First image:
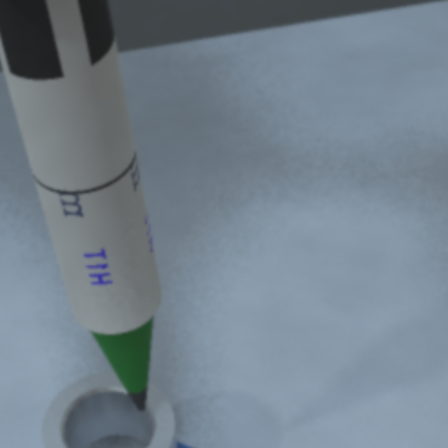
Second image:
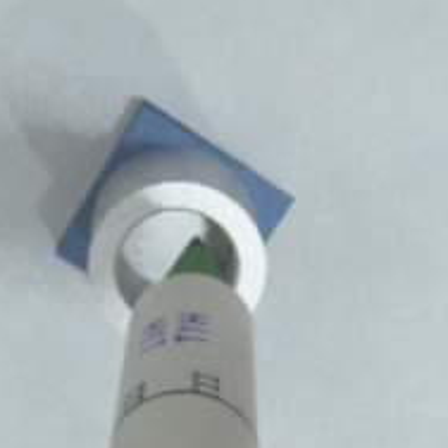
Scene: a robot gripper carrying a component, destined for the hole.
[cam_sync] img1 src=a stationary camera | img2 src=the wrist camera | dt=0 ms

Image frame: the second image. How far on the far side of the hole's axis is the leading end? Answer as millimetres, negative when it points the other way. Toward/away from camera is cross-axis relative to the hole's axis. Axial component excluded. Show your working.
The second image: leading end at (196, 240), hole at (177, 269)
The first image: leading end at (141, 408), hole at (107, 425)
Let g be the gap along the axis, d the offset away from the second image's camera, and s the offset to the right in the second image
s ≈ 3.9 mm
In the second image it looks -4.7 mm out along the axis: 0.32 g + 0.95 d - 0.02 s = -4.7
In the first image it looks 2.6 mm out along the axis: 0.56 g + 0.04 d - 0.83 s = 2.6
Solving: g = 11.0 mm, d = -8.6 mm
So: -8.6

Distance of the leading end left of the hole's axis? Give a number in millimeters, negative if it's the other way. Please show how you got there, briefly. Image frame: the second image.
Leading end at (196, 240), hole at (177, 269)
Gap along the axis ≈ 11.0 mm
Pushed straight in, it lands at (194, 222)
Its miss has a component of 21.2 px right
Scale that way ≈ 5.48 px/mm
Offset = 21.2 / 5.48 = 3.9 mm
So: -3.9

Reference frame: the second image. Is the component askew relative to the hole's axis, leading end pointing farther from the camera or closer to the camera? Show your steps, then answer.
If it were straight, the component would be seen about 18° from end-on
It's seen about 21° from end-on
Its rear end leans 21 - 18 = 3° farther from the camera, so its leading end points closer to the camera
So: Closer

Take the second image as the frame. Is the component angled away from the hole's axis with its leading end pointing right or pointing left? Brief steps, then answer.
Leading end at (196, 240)
50 mm back along its center line: (189, 370)
If it were straight, that would be at (208, 349)
The difference has a component of 21.4 px left
At about 7.07 px/mm, that's 21.4 / 7.07 = 3.0 mm
Its rear end leans asin(3.0 / 50) = 3° that way, so its leading end points right
So: Right
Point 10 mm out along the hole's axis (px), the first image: (103, 402)
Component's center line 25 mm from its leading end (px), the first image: (125, 338)
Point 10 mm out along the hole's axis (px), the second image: (178, 287)
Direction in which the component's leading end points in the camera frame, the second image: [-0.01, -0.52, 0.85]
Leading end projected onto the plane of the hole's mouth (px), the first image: (145, 433)

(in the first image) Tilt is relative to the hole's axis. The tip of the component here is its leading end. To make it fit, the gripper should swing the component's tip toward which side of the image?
Left
